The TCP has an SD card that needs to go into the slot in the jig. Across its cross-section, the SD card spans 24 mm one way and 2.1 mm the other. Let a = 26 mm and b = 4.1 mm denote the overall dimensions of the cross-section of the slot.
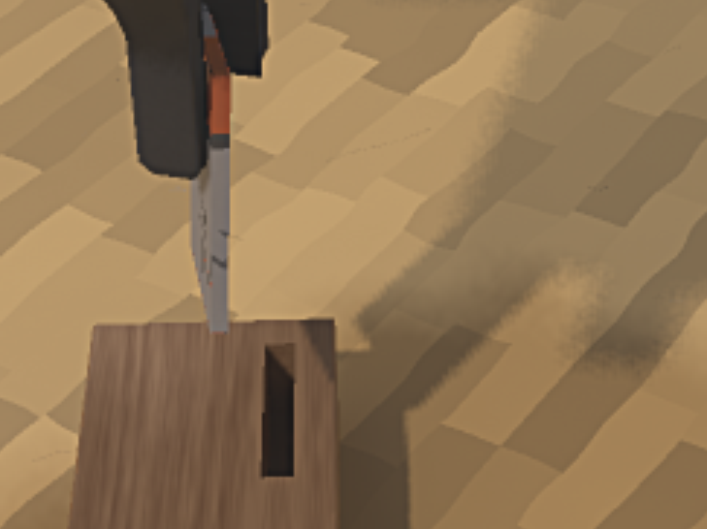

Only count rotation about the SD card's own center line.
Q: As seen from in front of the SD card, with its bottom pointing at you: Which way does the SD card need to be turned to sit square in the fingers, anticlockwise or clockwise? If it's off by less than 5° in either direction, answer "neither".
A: anticlockwise
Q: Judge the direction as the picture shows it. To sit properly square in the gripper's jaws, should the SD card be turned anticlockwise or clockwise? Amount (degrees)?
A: clockwise, 24.3°
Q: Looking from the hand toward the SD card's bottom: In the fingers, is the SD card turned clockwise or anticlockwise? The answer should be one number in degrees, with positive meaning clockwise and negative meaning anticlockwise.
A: -24.3
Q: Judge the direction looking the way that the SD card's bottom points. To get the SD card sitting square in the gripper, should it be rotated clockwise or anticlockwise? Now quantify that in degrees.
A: clockwise, 24.3°
